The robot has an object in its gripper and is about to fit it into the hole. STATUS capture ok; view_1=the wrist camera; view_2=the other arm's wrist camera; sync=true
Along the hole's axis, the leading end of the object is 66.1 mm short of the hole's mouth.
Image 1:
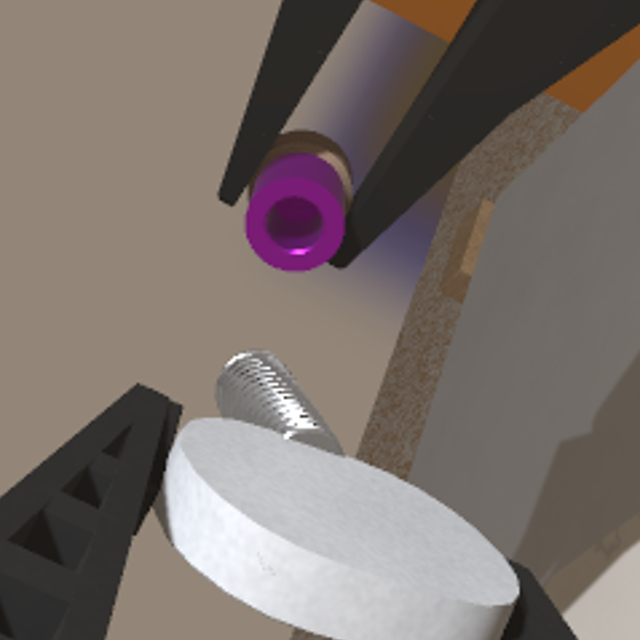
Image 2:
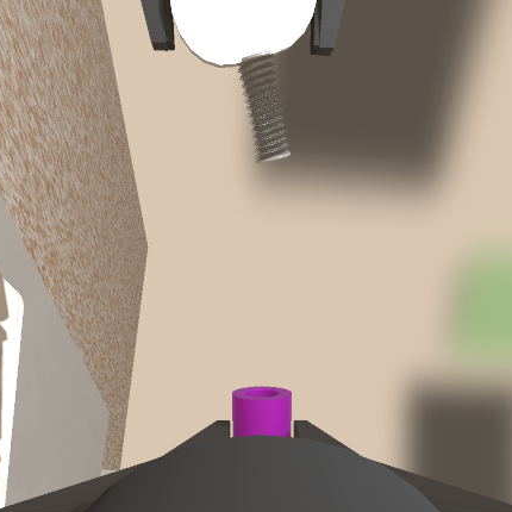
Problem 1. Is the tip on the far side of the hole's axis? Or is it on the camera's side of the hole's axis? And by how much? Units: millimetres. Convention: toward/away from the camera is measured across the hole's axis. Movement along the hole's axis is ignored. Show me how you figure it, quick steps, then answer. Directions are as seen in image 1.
Image 1: tip at (252, 386), hole at (294, 225)
Image 2: tip at (273, 159), hole at (261, 392)
Let g be the gap along the axis, d the offset away from image 1's camera, and s the offset to the right in image 1
s ≈ -2.0 mm
In image 1 it looks 20.6 mm out along the axis: 0.36 g + 0.93 d + 0.01 s = 20.6
In image 2 it looks 63.8 mm out along the axis: 0.97 g + 0.21 d - 0.08 s = 63.8
Solving: g = 66.4 mm, d = -3.5 mm
So: camera's side, 3.5 mm
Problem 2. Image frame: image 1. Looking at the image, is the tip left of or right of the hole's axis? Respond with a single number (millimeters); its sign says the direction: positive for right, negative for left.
-2.0
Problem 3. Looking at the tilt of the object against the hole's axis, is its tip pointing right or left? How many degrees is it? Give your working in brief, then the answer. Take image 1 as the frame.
Tip at (252, 386)
30 mm back along its center line: (323, 510)
If it were straight, that would be at (220, 552)
The difference has a component of 94.6 px right
At about 10.48 px/mm, that's 94.6 / 10.48 = 9.0 mm
Its rear end leans asin(9.0 / 30) = 17° that way, so its tip points left
So: left, 17 degrees
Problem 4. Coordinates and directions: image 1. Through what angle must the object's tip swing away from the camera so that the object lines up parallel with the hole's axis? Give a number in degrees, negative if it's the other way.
-10
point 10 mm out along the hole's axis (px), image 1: (291, 245)
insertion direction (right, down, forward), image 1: [0.05, -0.20, 0.98]
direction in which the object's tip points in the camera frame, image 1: [-0.28, -0.08, 0.96]
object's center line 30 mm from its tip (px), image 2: (247, 18)
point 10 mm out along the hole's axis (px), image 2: (261, 361)
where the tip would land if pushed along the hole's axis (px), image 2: (271, 394)
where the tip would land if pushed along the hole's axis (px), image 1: (287, 206)
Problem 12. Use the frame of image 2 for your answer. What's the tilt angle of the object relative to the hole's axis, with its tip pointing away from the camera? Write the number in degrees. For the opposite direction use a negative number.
16
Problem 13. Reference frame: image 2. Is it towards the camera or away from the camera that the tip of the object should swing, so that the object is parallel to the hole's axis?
towards
